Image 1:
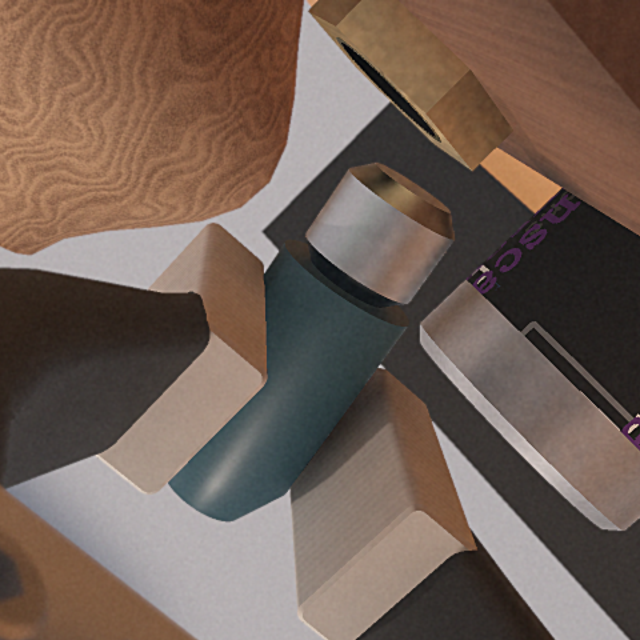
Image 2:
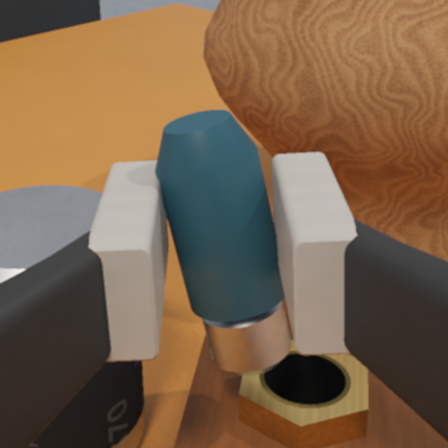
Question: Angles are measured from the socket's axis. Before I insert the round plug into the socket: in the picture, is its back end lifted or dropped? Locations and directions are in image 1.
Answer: Dropped
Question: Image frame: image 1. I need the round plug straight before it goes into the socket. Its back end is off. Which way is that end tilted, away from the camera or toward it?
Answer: Away from the camera.
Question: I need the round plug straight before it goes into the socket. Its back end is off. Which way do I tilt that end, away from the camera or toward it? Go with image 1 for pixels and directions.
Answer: Toward the camera.
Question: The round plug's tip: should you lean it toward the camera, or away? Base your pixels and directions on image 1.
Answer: away
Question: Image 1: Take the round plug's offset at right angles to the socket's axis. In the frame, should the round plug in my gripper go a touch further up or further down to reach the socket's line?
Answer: up
